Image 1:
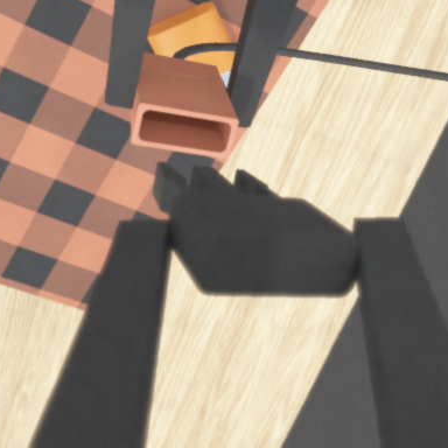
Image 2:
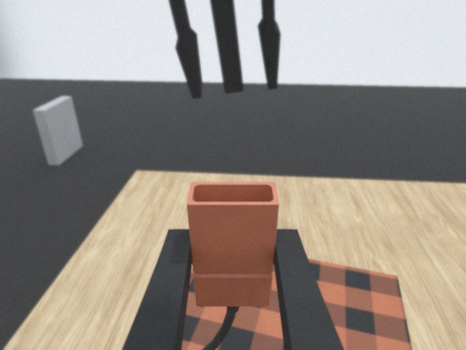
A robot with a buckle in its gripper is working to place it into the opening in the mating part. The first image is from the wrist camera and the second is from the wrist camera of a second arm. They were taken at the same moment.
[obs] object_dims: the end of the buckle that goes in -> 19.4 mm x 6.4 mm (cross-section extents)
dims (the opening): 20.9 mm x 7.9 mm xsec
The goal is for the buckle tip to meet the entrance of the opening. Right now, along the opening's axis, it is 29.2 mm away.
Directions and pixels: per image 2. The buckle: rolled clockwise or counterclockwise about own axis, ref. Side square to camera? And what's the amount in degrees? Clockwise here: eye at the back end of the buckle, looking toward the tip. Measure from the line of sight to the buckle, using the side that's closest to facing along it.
clockwise, 2°
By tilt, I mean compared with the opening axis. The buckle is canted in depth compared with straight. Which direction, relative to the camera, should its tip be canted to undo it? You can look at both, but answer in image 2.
Toward the camera
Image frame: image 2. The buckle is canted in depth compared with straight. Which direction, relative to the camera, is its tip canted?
Away from the camera
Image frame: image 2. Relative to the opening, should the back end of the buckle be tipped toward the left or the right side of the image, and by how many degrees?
Toward the right side, 7 degrees
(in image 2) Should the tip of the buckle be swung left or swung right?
It should be swung left.
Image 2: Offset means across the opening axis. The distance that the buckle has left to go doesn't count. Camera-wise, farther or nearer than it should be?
Nearer
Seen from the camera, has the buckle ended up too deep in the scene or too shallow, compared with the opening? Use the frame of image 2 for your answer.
Too shallow
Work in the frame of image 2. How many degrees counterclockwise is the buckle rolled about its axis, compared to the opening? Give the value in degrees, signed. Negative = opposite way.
1
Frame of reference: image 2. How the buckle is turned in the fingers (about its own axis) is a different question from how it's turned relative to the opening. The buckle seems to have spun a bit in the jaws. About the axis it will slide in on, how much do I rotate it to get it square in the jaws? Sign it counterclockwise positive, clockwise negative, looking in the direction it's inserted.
11°
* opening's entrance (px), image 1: (185, 131)
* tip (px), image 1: (199, 181)
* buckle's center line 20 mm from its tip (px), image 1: (232, 214)
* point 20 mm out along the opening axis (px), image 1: (193, 171)
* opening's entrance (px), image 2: (233, 192)
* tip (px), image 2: (234, 85)
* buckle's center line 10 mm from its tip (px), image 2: (227, 38)
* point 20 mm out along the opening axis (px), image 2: (233, 121)
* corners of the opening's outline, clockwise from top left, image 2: (194, 184), (271, 184), (274, 201), (191, 201)
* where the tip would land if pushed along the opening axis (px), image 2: (233, 198)
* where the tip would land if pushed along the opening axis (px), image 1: (186, 121)
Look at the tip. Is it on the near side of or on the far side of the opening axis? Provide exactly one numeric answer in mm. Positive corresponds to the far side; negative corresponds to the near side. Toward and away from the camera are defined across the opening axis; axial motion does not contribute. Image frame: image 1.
-2.4
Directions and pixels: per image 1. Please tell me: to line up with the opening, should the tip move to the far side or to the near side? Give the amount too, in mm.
far side, 2.4 mm
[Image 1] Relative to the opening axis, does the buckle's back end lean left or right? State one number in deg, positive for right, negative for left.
12
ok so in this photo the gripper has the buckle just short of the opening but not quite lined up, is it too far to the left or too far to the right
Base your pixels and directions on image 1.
too far to the right
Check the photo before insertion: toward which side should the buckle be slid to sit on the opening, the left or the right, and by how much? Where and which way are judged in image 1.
The left, 0.8 mm
